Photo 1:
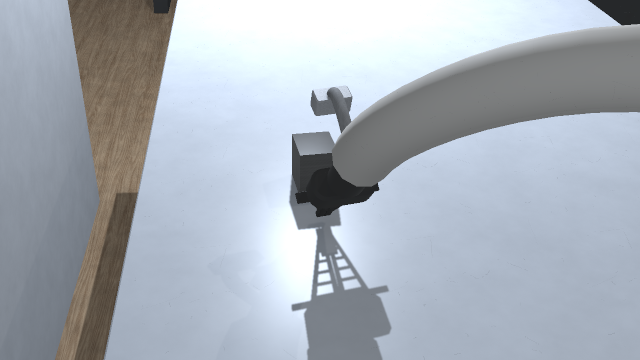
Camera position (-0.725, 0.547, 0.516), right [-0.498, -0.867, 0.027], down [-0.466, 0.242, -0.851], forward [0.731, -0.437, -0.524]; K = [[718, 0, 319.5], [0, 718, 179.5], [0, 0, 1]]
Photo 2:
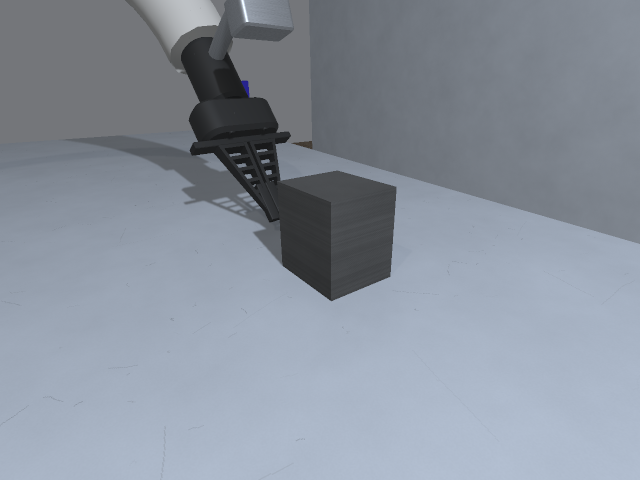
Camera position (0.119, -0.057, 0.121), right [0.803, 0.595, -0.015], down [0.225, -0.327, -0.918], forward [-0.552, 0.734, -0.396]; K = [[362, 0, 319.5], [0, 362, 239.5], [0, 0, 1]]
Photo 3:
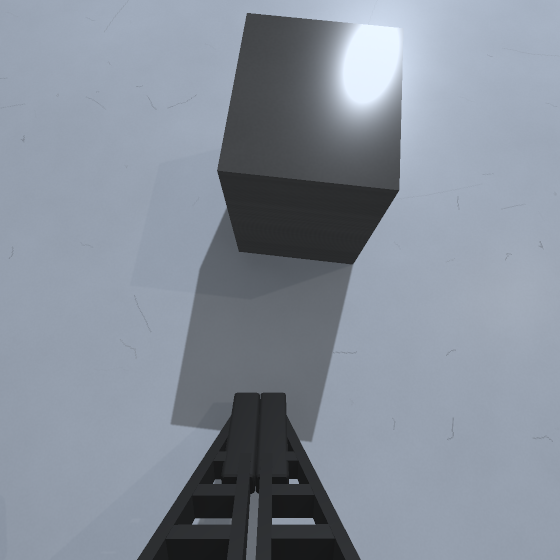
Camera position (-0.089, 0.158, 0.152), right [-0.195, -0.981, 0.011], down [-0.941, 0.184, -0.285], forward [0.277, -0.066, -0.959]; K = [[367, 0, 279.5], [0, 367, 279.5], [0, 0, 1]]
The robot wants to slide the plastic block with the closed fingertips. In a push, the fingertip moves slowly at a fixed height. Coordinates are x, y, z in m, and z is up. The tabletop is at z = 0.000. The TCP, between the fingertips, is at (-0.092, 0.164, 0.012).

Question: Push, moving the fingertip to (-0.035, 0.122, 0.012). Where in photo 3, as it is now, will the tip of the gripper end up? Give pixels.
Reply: (333, 237)

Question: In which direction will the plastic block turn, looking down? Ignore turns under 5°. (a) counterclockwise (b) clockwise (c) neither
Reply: a

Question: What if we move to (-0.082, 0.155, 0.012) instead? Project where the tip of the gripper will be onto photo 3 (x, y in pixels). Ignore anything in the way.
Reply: (277, 366)
